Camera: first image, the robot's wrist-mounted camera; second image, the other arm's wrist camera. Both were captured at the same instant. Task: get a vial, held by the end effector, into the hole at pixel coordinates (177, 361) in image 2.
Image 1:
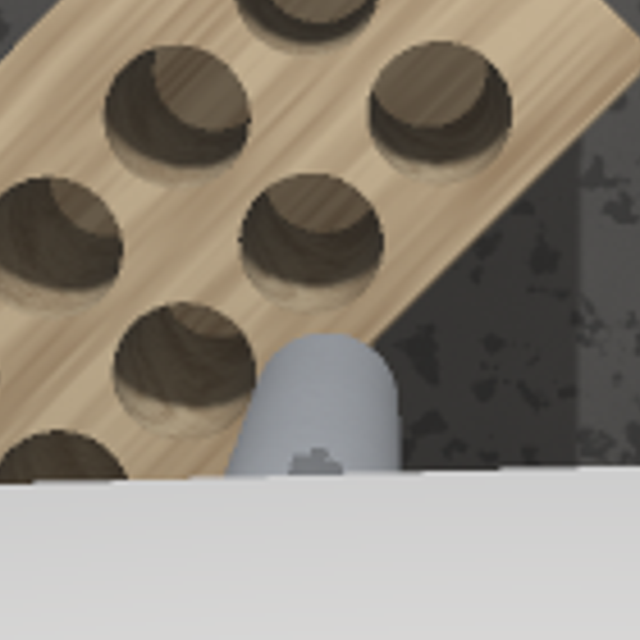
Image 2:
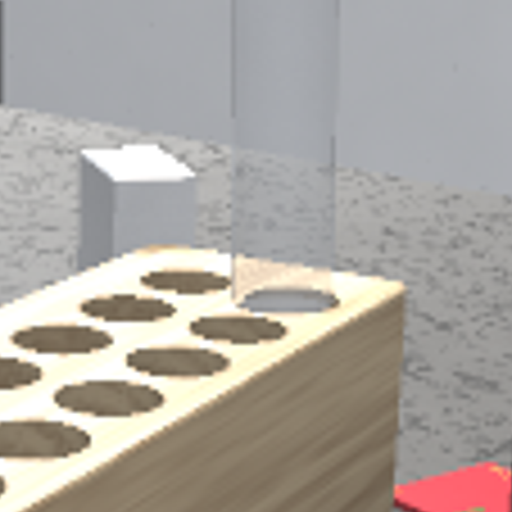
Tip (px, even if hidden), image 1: (326, 402)
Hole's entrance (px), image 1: (184, 372)
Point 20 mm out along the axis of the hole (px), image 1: (162, 430)
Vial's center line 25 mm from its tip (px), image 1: (317, 462)
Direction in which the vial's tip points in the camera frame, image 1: [-0.03, -0.04, 1.00]
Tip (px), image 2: (282, 305)
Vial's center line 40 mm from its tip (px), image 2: (285, 44)
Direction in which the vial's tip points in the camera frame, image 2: [0.00, 0.98, 0.19]
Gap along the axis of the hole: 8.4 mm
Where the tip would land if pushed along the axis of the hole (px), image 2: (280, 357)
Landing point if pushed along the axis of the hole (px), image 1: (328, 379)
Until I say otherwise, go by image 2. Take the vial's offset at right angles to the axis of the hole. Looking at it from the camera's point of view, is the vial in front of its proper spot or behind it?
behind
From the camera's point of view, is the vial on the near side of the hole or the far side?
The far side.
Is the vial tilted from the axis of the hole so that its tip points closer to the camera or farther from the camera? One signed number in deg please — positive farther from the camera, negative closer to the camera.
-5
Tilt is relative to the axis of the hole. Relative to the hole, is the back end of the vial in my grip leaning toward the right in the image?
No
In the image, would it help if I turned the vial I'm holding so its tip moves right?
No
